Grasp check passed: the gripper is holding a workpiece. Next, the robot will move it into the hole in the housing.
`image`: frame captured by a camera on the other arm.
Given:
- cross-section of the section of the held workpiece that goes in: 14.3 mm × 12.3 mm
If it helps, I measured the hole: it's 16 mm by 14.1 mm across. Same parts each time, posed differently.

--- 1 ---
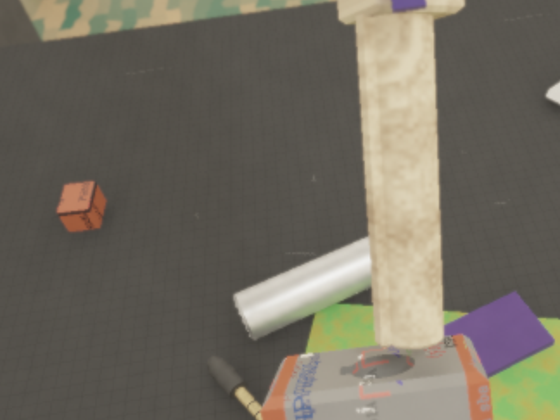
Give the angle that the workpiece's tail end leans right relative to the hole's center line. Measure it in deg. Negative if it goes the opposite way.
4
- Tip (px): (414, 340)
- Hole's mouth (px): (382, 365)
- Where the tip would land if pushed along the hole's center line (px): (416, 362)

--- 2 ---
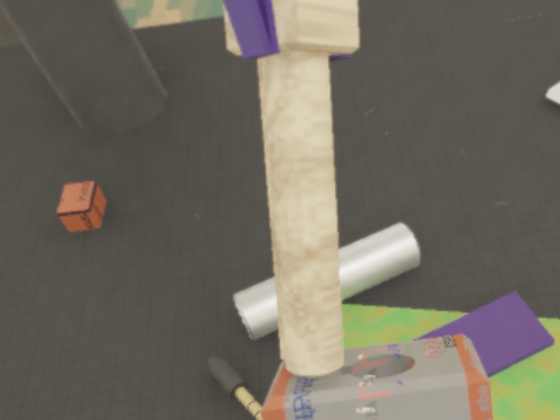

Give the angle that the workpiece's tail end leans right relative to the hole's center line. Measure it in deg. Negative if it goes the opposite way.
5
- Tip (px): (315, 367)
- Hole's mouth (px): (382, 365)
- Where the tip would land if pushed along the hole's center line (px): (316, 372)

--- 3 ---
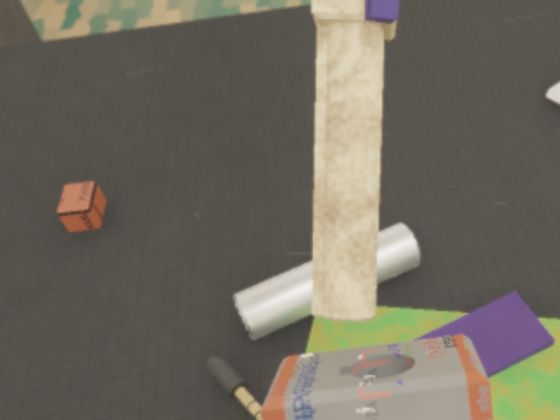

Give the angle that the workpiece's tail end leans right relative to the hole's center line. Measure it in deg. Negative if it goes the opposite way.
10
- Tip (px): (348, 317)
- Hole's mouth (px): (382, 365)
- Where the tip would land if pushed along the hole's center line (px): (353, 351)

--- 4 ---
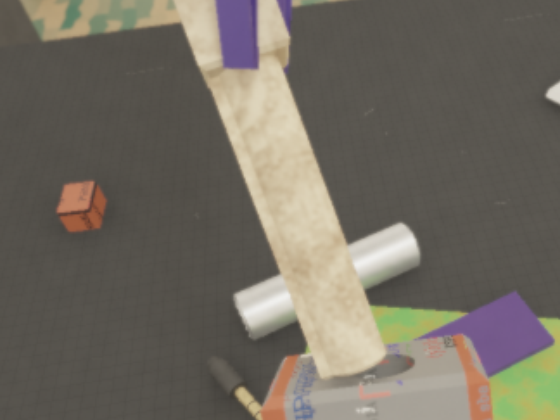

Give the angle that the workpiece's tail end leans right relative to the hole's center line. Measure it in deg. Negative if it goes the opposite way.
-12
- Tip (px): (359, 365)
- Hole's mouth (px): (382, 365)
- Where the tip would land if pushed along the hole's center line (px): (360, 373)

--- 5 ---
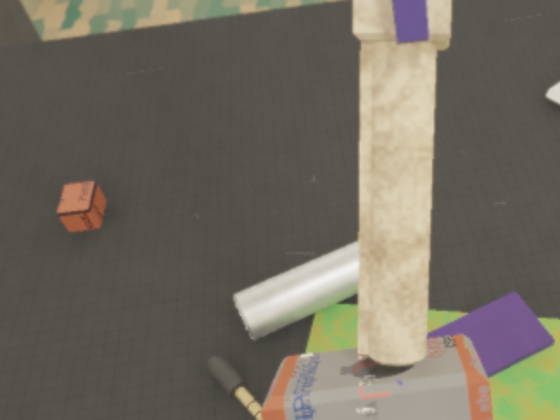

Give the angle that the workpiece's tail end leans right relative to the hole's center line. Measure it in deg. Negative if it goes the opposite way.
8
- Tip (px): (396, 356)
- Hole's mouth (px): (382, 365)
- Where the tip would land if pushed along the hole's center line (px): (397, 361)

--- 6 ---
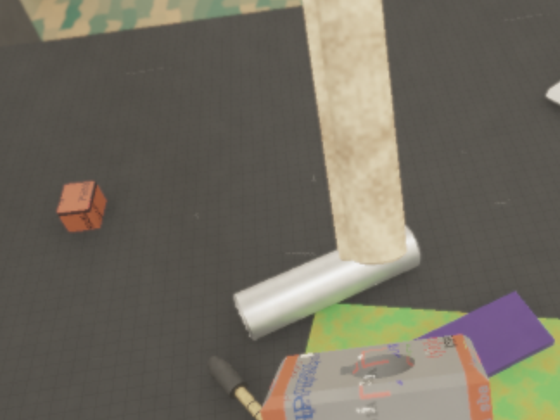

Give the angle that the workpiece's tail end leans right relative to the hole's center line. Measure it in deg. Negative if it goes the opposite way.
1
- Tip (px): (378, 256)
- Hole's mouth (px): (382, 365)
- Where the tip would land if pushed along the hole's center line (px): (391, 355)
